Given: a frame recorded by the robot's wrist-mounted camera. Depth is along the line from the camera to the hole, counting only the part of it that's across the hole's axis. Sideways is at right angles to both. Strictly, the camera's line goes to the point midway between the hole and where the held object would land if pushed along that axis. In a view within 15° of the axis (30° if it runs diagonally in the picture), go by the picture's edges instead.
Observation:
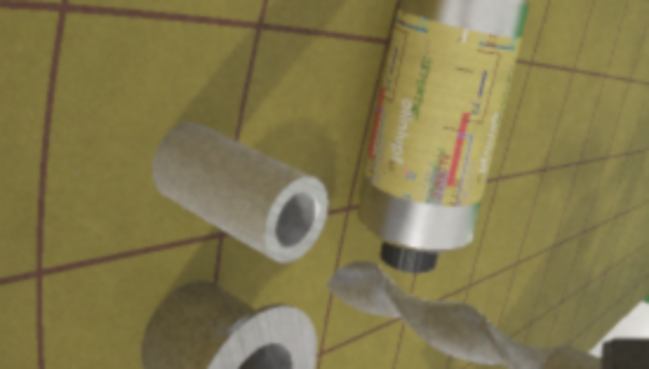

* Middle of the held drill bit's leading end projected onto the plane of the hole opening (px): (318, 261)
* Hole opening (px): (297, 220)
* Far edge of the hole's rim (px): (312, 228)
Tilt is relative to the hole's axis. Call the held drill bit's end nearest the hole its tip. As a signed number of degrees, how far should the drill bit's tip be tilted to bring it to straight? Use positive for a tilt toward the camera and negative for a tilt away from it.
+12.7°
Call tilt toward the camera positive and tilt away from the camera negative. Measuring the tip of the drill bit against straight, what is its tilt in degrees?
-12.7°
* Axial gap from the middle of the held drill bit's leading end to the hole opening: 8.1 mm
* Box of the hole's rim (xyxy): [276, 192, 317, 247]
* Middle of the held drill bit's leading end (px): (344, 275)
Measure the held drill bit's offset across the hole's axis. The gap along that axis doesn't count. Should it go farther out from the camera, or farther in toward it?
Farther in toward the camera, 14.5 mm.
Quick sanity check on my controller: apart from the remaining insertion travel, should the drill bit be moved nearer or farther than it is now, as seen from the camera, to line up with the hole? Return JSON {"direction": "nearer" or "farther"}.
{"direction": "nearer"}
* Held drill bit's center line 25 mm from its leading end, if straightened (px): (435, 321)
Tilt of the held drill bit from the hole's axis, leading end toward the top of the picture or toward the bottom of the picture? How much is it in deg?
Down, 1.4°
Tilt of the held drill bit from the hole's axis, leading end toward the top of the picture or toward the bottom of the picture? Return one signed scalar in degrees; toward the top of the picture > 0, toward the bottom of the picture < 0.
-1.4
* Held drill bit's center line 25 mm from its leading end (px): (424, 313)
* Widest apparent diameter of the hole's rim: 59 px
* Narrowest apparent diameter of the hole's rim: 35 px
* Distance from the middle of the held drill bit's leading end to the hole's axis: 15.7 mm
